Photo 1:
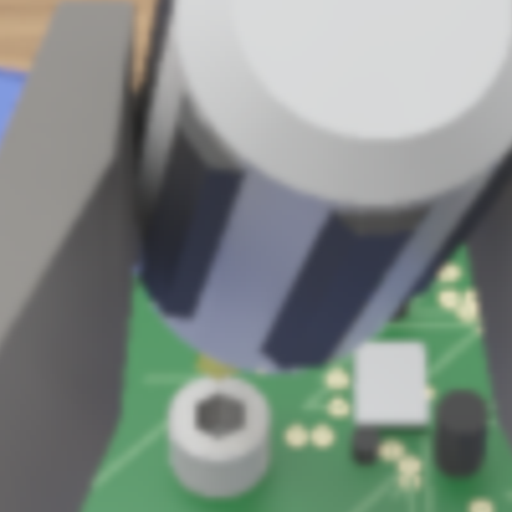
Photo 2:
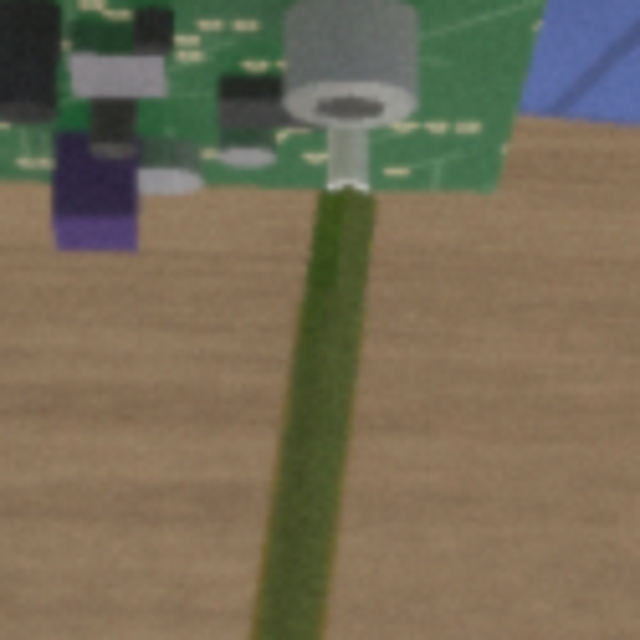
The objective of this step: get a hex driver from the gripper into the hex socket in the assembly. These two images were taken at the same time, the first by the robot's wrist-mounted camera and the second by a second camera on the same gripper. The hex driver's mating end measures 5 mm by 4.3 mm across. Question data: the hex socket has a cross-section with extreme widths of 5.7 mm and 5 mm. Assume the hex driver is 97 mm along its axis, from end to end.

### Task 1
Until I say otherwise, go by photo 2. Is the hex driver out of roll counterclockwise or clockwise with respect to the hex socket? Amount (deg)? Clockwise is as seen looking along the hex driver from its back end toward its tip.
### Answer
Hard to tell from this view: somewhere between 10° clockwise and 18° counterclockwise. I'd look again from closer, or from another side.
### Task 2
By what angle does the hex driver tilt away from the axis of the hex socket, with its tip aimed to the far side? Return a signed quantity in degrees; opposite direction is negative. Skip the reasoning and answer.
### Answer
23
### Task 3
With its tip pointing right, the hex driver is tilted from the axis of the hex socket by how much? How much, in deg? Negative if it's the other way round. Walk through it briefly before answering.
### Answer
Tip at (347, 203)
30 mm back along its center line: (300, 543)
If it were straight, that would be at (341, 613)
The difference has a component of 41.3 px left
At about 14.64 px/mm, that's 41.3 / 14.64 = 2.8 mm
Its back end leans asin(2.8 / 30) = 5° that way, so its tip points right
Final answer: 5
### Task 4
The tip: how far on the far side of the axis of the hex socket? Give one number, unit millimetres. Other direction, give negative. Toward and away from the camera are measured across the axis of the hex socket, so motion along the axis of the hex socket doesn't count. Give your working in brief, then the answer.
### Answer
Photo 2: tip at (347, 203), hex socket at (350, 108)
Photo 1: tip at (218, 357), hex socket at (219, 415)
Let g be the gap along the axis, d the offset away from photo 2's camera, and s the offset to the right in photo 2
s ≈ -0.1 mm
In photo 2 it looks 6.9 mm out along the axis: 0.95 g + 0.32 d = 6.9
In photo 1 it looks 5.5 mm out along the axis: 0.56 g + 0.83 d = 5.5
Solving: g = 6.5 mm, d = 2.2 mm
Final answer: 2.2
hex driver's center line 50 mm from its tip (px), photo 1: (278, 219)
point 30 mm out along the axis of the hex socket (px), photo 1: (215, 223)
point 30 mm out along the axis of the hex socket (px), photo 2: (344, 515)
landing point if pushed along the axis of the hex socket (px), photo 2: (349, 118)
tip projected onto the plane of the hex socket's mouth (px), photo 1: (219, 395)
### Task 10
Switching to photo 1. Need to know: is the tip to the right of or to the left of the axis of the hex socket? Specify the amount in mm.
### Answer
right, 0.1 mm
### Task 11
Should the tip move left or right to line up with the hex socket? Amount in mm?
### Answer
left, 0.1 mm
